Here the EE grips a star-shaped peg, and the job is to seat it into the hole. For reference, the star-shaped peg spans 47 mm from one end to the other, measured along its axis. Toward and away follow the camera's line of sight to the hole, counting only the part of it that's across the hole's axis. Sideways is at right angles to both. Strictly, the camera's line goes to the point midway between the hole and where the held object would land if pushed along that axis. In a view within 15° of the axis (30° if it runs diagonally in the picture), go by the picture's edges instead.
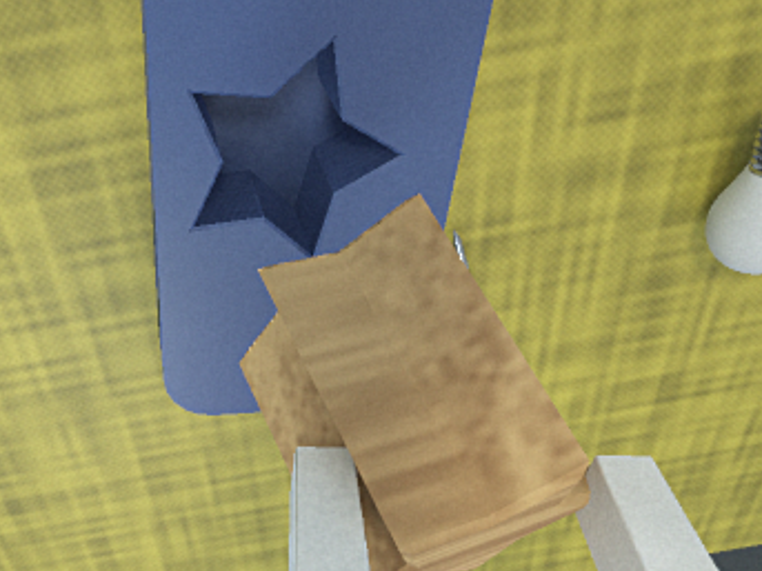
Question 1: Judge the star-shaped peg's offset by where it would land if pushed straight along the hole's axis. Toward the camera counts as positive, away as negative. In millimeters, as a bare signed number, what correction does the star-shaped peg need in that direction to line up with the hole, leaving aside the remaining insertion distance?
5.1
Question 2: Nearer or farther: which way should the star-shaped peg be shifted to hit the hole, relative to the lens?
Nearer
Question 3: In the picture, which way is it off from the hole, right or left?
right
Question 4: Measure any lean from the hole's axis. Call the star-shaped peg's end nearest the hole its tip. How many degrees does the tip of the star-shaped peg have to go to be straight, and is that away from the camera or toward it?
26°, away from the camera
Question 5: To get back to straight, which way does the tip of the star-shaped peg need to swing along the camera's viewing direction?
Away from the camera
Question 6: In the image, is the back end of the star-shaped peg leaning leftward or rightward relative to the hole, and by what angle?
Rightward, 6°
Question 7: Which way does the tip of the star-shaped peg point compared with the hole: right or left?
Left
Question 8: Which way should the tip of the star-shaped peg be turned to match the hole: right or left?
Right
